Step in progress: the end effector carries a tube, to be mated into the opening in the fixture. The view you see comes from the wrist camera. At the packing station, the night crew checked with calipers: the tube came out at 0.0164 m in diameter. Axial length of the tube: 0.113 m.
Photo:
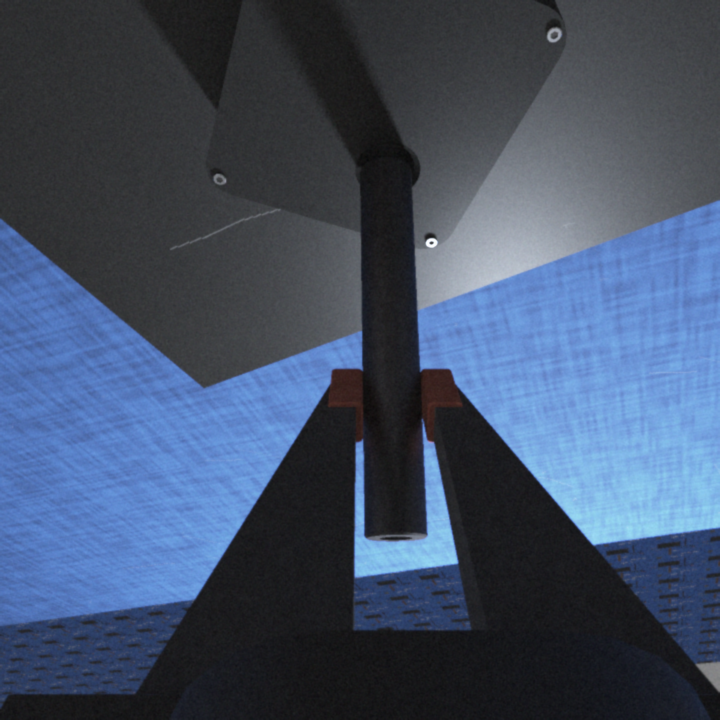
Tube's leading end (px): (385, 173)
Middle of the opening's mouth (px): (387, 170)
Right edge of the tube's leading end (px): (411, 172)
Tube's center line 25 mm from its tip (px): (387, 241)
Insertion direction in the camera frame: [0.00, -0.77, 0.64]
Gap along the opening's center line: 2.7 mm
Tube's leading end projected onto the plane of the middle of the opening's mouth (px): (385, 168)
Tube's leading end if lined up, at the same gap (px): (388, 175)
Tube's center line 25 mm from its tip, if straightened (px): (387, 224)
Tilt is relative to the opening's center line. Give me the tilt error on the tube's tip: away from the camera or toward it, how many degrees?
Toward the camera, 18°
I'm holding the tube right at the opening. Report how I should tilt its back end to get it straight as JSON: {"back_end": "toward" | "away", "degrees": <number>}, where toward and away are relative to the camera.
{"back_end": "toward", "degrees": 18}
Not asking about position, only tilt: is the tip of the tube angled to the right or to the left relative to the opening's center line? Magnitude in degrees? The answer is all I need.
1° right
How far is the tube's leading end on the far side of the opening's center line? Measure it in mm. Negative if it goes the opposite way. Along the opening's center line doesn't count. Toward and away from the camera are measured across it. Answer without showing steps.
-0.8
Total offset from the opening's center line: 1.1 mm
